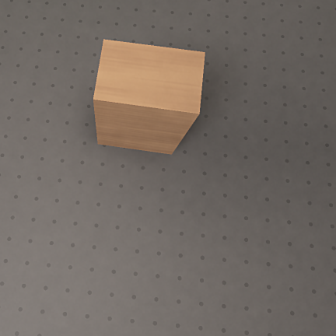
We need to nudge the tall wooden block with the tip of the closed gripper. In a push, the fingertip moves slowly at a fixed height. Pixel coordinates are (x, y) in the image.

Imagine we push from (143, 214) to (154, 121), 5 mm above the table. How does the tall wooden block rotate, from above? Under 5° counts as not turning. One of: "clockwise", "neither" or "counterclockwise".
counterclockwise
